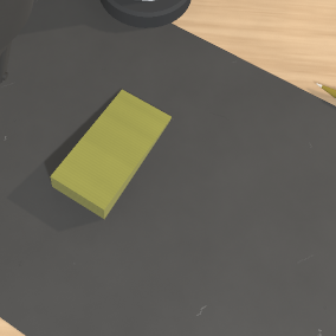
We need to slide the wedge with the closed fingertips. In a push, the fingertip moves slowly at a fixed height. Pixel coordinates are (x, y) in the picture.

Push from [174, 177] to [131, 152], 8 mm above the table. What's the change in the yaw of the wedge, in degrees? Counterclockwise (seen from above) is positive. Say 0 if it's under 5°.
20
